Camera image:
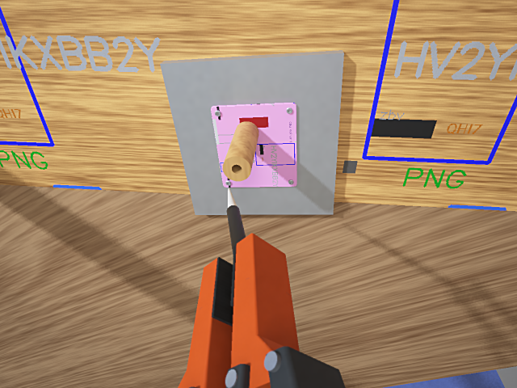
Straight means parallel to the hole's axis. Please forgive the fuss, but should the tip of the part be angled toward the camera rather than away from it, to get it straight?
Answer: Yes
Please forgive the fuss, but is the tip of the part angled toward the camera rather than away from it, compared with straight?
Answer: No
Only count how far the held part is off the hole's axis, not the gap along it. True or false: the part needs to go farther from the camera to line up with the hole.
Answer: False
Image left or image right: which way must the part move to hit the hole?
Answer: Image right
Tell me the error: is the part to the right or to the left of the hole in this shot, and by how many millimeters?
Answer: To the left, 1.4 millimeters
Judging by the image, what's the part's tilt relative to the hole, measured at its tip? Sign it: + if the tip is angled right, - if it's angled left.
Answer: -9.2°
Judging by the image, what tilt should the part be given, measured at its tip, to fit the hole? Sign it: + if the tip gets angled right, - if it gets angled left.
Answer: 9.2°
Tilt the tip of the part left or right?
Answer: Right
